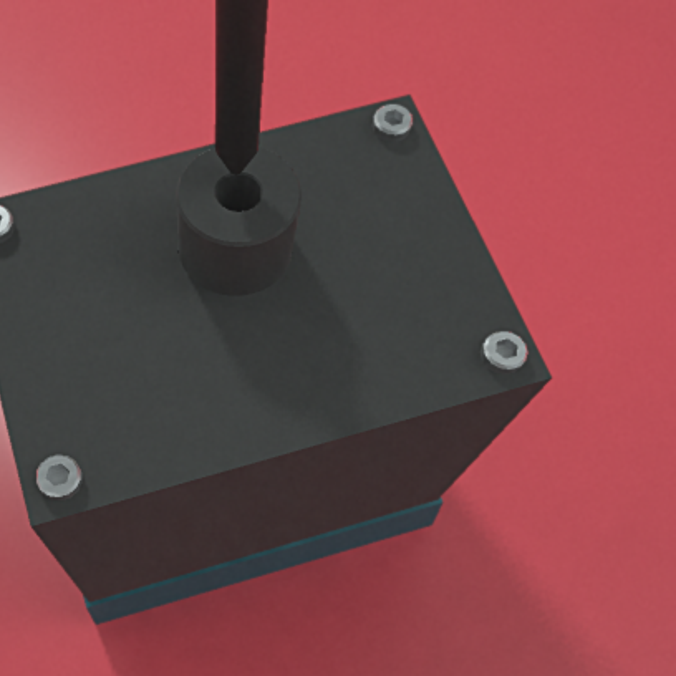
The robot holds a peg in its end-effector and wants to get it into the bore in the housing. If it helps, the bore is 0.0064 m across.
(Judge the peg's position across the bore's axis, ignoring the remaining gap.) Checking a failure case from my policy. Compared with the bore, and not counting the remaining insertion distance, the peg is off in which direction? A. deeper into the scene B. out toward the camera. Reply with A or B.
A

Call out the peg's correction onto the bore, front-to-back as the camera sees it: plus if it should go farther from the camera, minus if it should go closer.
-2.3 mm

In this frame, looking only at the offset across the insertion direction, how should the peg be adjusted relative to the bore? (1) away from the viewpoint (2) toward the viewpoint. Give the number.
2

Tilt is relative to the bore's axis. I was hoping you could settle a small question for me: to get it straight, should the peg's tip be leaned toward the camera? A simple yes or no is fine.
No

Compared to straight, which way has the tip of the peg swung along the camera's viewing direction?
Toward the camera
